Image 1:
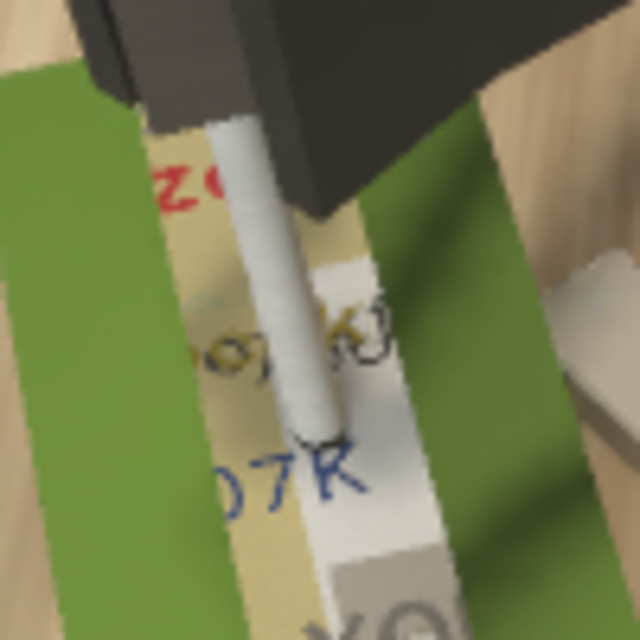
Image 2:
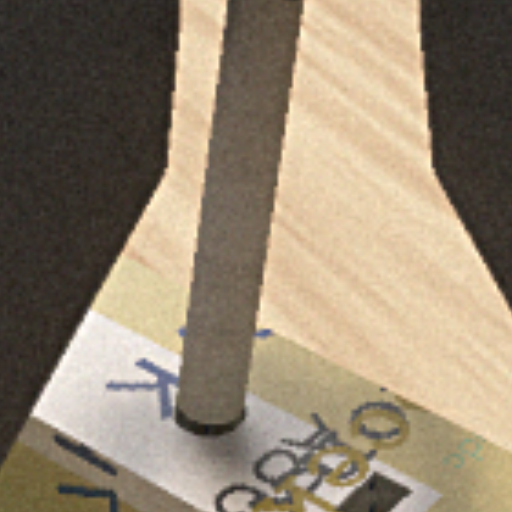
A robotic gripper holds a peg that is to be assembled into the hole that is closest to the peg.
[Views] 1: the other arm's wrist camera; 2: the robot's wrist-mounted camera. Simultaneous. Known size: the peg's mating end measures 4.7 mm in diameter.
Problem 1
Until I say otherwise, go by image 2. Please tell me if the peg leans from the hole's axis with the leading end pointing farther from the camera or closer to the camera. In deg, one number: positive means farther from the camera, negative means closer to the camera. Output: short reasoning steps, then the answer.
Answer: If it were straight, the peg would be seen about 49° from end-on
It's seen about 48° from end-on
Its back end leans 49 - 48 = 1° closer to the camera, so its leading end points farther from the camera
Answer: 1
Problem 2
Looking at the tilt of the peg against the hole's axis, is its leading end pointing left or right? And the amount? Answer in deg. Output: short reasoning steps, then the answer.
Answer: Leading end at [209, 406]
30 mm back along its center line: [260, 38]
If it were straight, that would be at [201, 30]
The difference has a component of 59.3 px right
At about 16.24 px/mm, that's 59.3 / 16.24 = 3.7 mm
Its back end leans asin(3.7 / 30) = 7° that way, so its leading end points left
Answer: 7° left
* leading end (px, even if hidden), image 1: [320, 426]
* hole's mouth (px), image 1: [321, 428]
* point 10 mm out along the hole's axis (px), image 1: [308, 352]
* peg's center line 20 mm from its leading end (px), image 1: [272, 250]
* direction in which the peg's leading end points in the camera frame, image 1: [0.13, 0.60, 0.79]
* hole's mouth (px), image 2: [209, 411]
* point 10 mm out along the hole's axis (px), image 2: [207, 294]
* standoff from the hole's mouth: 0.4 mm
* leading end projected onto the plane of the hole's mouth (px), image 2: [209, 410]
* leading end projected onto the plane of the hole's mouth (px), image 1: [321, 429]
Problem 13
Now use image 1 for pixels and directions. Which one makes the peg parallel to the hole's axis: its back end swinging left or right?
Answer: right
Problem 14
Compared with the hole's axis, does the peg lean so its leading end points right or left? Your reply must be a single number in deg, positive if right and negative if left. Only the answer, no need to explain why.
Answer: 4
